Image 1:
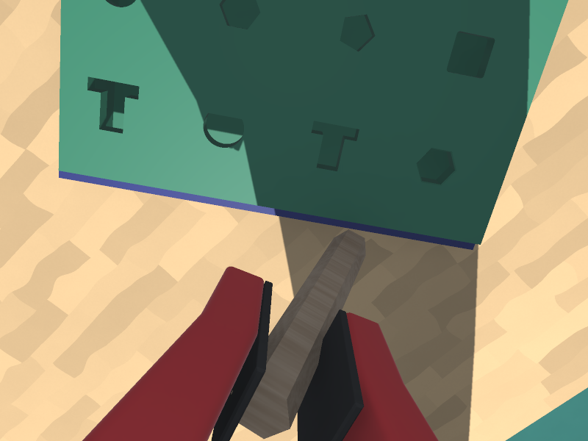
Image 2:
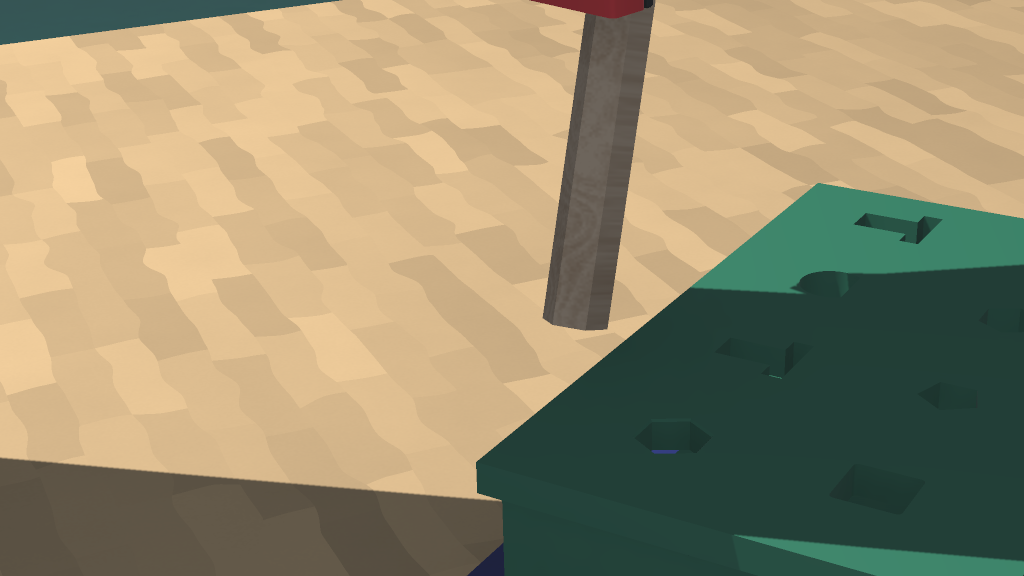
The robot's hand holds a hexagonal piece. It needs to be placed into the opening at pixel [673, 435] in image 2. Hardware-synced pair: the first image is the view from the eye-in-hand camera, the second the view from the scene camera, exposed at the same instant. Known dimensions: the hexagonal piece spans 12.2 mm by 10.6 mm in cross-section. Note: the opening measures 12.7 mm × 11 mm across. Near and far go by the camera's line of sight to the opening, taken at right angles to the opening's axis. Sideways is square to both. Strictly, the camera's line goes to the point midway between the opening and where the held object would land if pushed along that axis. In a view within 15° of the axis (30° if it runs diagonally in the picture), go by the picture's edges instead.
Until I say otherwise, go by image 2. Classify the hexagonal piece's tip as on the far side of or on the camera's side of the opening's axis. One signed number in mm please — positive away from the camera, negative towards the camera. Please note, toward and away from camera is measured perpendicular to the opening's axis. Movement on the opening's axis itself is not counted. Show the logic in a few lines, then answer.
Image 2: leading end at [574, 323], opening at [673, 435]
Image 1: leading end at [349, 246], opening at [436, 167]
Let g be the gap along the axis, d the offset away from image 2's camera, and s the offset to the right in image 2
s ≈ -17.0 mm
In image 2 it looks 20.0 mm out along the axis: 0.88 g + 0.48 d + 0.02 s = 20.0
In image 1 it looks 38.1 mm across the axis (down is positive): 0.85 d - 0.52 s = 38.1
Solving: g = 4.3 mm, d = 34.4 mm
=> 34.4
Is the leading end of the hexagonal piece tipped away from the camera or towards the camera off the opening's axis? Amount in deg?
towards, 16°
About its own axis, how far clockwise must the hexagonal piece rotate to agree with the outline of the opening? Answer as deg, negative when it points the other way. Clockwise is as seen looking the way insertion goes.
-13
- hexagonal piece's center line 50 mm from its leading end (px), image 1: [310, 317]
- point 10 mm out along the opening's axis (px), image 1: [445, 175]
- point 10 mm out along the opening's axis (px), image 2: [673, 381]
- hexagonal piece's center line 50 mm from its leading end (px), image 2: [614, 49]
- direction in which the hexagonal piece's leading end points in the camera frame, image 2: [-0.13, 0.98, 0.15]
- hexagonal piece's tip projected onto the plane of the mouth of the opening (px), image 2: [575, 344]
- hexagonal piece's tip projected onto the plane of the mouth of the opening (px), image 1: [348, 241]
